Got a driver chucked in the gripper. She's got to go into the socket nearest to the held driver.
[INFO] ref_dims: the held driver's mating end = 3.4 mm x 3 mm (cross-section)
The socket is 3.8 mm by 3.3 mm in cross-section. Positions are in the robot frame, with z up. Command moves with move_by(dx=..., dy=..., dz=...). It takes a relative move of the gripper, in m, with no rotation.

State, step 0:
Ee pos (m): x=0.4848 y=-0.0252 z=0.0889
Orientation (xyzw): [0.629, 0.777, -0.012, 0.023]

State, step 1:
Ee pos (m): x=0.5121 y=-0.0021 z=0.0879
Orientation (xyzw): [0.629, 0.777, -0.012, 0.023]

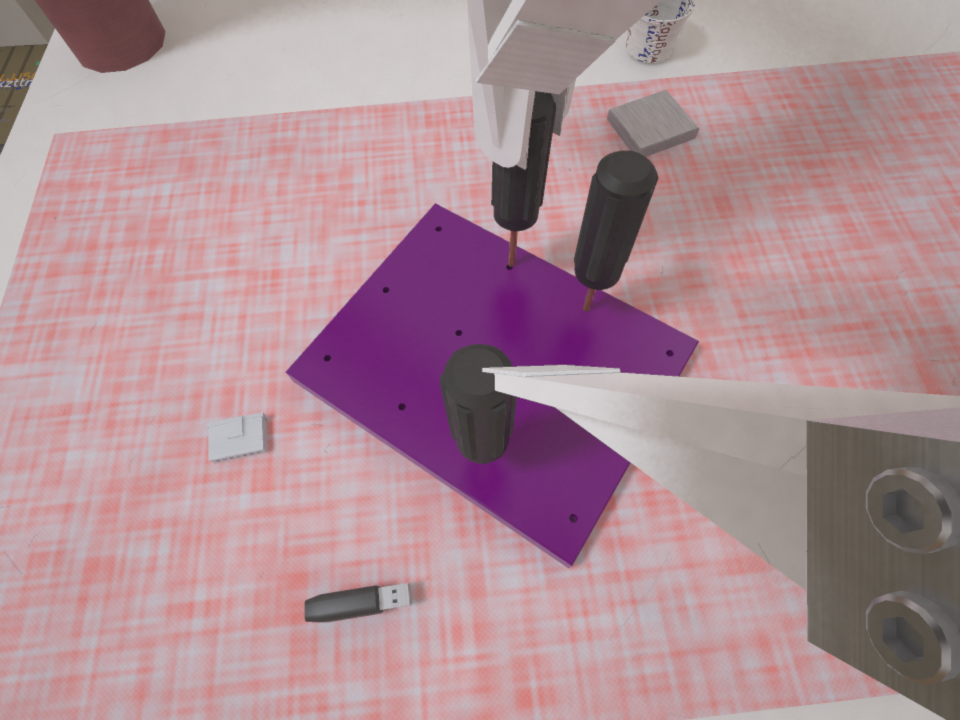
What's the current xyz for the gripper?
x=0.5121 y=-0.0021 z=0.0879
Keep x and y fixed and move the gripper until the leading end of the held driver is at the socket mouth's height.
move_by(dx=0.0000, dy=0.0000, dz=-0.0002)
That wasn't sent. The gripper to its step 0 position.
move_by(dx=-0.0273, dy=-0.0231, dz=0.0010)
